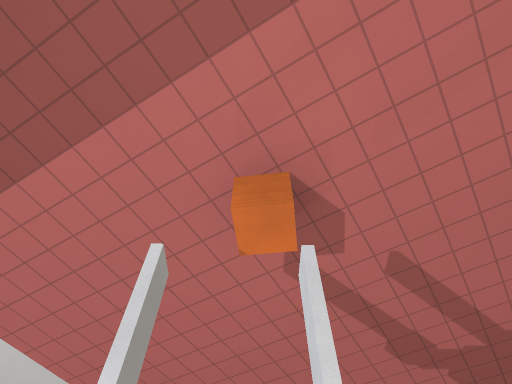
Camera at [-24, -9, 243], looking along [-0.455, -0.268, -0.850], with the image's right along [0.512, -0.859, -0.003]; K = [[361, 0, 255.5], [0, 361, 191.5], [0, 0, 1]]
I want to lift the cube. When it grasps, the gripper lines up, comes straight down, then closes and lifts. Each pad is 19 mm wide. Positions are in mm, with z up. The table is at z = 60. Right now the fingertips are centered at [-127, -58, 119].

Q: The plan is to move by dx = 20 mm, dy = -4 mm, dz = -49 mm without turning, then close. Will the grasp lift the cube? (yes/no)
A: yes

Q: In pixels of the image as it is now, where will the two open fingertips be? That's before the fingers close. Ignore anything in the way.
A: [206, 177] and [316, 178]

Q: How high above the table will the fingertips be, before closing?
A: 9 mm

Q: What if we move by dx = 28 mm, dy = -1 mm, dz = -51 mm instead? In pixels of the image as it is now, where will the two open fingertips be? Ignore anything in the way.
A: [209, 161] and [321, 162]

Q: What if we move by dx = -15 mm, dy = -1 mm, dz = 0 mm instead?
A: [154, 280] and [282, 281]
